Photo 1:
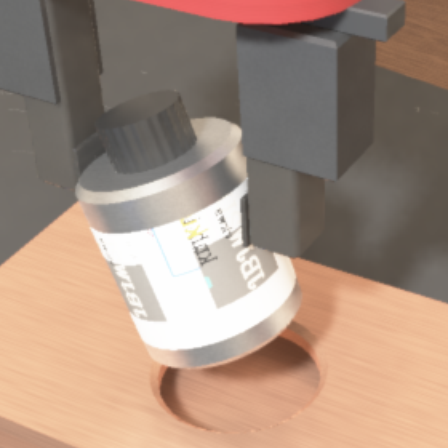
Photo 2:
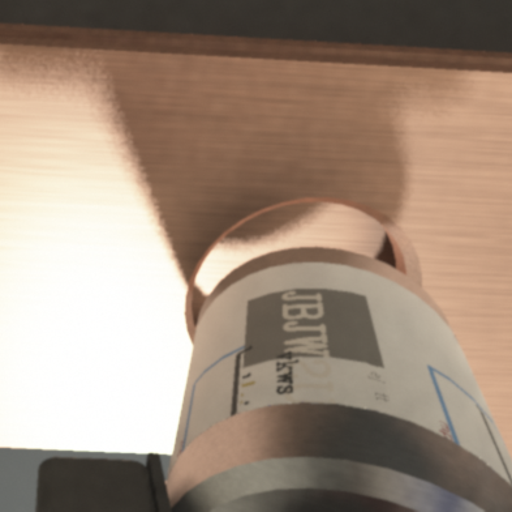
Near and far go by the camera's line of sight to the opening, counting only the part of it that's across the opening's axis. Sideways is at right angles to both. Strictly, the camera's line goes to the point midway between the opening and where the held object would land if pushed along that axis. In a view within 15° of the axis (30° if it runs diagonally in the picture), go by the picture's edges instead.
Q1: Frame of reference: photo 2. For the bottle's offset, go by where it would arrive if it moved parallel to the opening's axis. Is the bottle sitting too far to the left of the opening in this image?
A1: Yes

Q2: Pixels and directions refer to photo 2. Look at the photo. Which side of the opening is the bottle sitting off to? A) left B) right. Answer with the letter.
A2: A

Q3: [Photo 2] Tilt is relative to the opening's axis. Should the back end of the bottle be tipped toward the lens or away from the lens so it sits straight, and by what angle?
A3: Away from the lens, 13°

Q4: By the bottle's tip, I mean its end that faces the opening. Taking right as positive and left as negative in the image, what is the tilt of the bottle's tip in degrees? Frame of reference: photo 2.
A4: 15°

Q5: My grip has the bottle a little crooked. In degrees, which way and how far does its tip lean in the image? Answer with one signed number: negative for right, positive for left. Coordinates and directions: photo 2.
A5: -15°

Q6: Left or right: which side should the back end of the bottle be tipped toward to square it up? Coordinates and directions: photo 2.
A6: Right

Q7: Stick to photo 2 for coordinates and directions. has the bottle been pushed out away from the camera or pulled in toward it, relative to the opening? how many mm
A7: pulled in toward the camera, 2 mm

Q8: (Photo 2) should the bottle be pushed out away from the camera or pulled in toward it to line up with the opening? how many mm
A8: pushed out away from the camera, 2 mm
